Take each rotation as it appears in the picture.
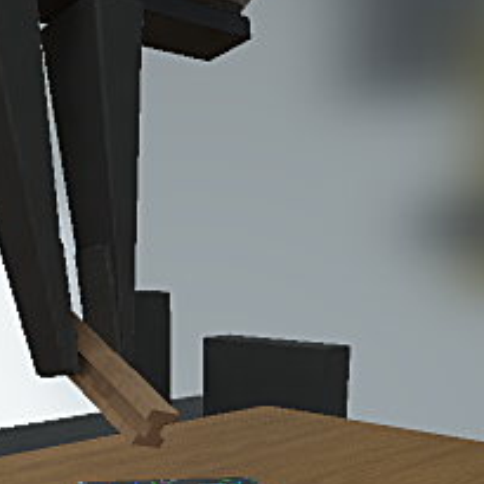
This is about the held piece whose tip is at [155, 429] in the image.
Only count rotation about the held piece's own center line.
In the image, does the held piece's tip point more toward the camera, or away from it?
Toward
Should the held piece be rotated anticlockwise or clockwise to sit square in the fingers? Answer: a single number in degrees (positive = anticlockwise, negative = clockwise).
17.0
